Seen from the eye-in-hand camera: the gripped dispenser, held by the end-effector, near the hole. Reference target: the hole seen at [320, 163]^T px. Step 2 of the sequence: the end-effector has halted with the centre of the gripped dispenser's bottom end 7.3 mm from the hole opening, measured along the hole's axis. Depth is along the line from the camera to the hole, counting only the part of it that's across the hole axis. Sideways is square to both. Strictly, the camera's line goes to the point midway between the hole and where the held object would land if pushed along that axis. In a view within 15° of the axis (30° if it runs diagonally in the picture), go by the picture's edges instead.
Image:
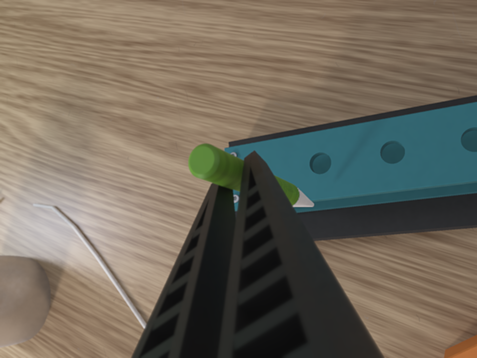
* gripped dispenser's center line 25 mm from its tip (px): (294, 197)
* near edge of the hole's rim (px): (329, 168)
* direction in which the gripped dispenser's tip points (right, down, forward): [0.43, 0.16, 0.89]
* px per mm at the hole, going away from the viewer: 2.0
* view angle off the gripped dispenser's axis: 18°
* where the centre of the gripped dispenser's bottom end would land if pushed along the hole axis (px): (316, 206)
